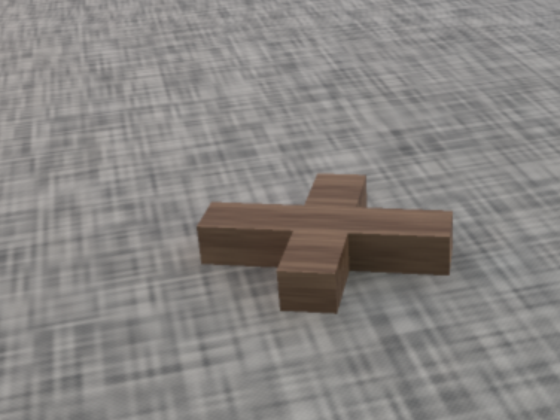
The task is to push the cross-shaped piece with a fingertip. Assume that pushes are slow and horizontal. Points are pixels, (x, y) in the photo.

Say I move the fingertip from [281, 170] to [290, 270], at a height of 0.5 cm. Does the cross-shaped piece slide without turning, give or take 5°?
No.
